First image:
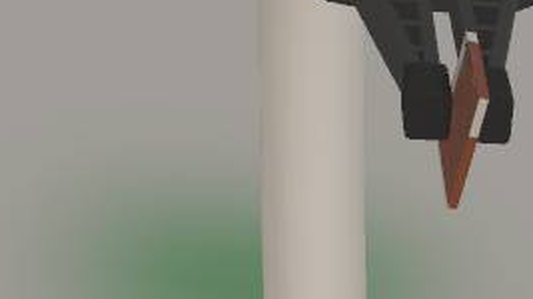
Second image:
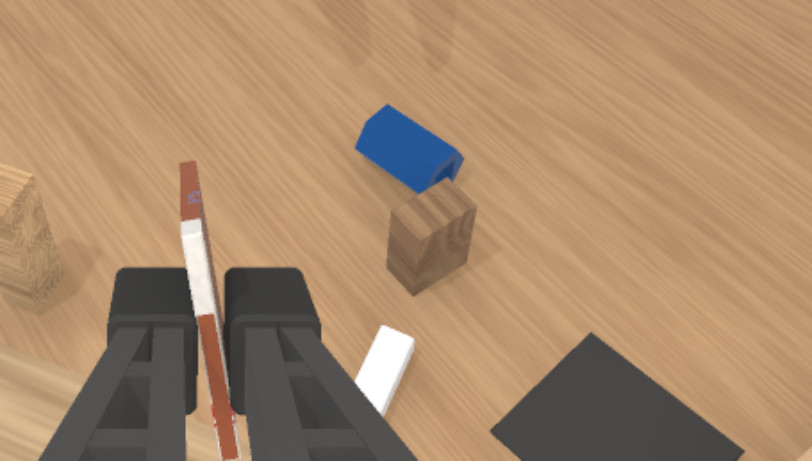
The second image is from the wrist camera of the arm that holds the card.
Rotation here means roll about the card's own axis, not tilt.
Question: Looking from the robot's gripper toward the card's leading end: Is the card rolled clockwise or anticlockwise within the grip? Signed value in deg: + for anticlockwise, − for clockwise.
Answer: +10
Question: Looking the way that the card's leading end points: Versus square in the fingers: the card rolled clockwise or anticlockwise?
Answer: anticlockwise
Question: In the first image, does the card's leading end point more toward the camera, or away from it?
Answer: toward
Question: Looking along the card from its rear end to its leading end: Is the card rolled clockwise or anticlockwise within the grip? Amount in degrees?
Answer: anticlockwise, 10 deg
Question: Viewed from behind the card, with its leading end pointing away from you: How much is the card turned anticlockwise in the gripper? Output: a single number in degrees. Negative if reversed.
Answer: +10
